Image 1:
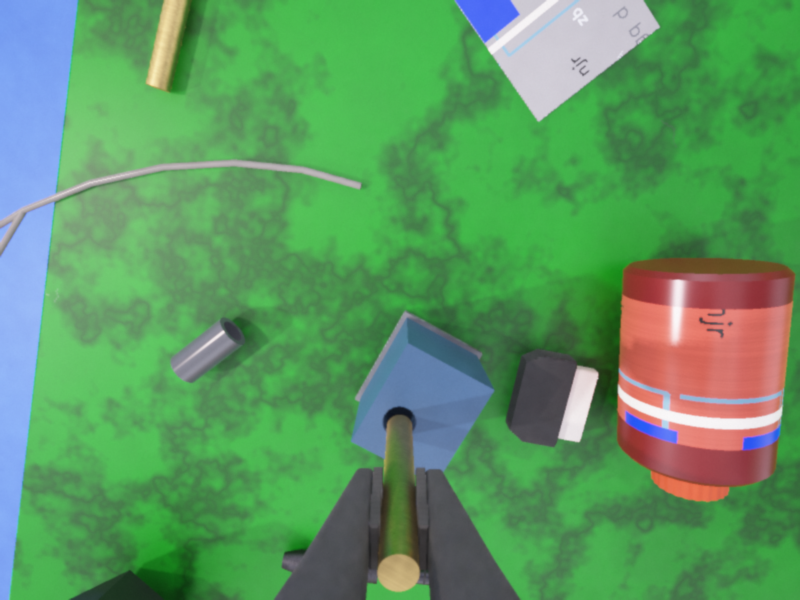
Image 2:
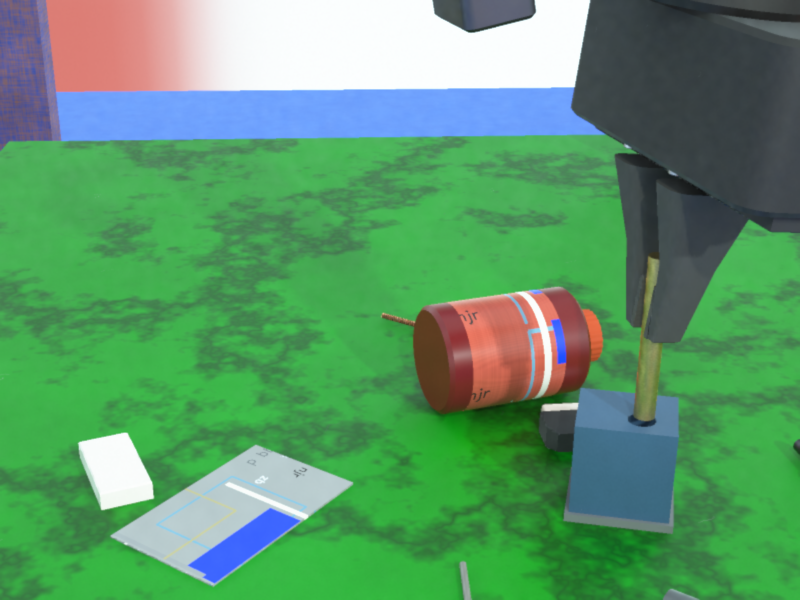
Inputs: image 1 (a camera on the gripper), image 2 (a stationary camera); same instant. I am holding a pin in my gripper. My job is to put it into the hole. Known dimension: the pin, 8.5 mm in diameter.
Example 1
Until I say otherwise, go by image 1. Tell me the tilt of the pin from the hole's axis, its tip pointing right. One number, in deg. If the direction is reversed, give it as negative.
0

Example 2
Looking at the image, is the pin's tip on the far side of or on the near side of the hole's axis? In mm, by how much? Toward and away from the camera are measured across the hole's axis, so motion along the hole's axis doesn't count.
Far side, 0.9 mm

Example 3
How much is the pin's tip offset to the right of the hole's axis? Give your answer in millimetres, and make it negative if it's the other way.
0.1
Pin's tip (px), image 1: (399, 426)
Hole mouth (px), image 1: (399, 422)
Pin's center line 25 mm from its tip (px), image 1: (399, 465)
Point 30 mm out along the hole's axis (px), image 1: (398, 468)
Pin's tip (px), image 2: (644, 415)
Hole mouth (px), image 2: (641, 419)
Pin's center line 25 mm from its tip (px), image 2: (649, 358)
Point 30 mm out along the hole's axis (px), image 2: (648, 350)
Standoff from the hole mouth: 1.7 mm
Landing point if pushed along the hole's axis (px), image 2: (643, 419)
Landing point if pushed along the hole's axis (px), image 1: (399, 424)

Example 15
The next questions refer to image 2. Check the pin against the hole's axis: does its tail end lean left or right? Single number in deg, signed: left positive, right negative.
0

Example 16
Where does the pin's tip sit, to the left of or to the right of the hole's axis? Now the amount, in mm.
Right, 0.7 mm

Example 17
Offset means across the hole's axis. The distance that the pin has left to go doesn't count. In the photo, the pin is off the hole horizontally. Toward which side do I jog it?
The left side
